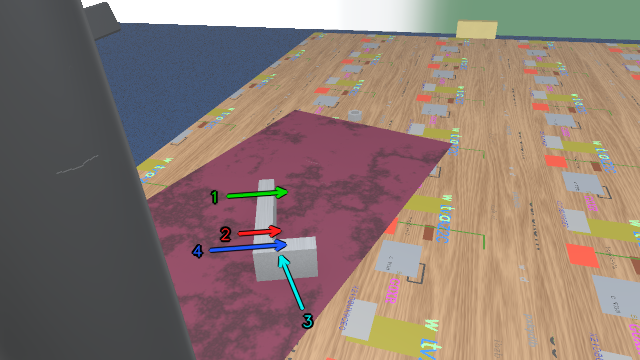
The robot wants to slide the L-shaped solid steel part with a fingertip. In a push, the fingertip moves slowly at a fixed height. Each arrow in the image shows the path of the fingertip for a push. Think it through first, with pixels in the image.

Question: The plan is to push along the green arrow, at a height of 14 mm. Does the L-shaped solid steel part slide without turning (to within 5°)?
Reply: Center of mass: (272, 232)
Path: (228, 196) to (285, 192)
Looking along the push, its line passes 69 mm left of the center of mass.
Pushing on the left turns it clockwise.
Answer: No.
